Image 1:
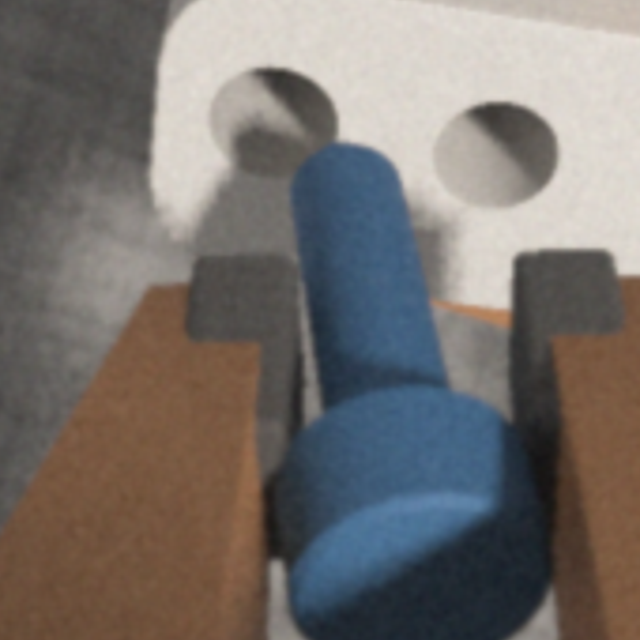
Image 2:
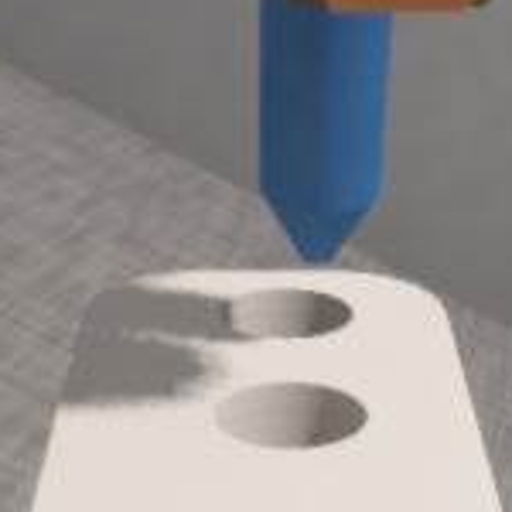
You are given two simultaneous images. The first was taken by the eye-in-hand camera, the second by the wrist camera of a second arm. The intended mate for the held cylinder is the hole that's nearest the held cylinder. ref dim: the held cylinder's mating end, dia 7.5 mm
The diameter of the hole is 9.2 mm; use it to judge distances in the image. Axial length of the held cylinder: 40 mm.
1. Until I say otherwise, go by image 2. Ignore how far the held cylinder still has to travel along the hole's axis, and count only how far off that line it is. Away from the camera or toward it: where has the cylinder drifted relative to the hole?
Toward it

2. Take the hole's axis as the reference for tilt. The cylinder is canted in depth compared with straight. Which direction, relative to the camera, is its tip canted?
Away from the camera

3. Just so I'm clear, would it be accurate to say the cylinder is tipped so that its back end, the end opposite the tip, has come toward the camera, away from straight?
Yes

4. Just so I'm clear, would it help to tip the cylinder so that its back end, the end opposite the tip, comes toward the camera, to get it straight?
No

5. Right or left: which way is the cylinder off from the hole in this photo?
It's off to the right.

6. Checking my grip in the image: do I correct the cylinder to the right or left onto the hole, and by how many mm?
Left, 2 mm
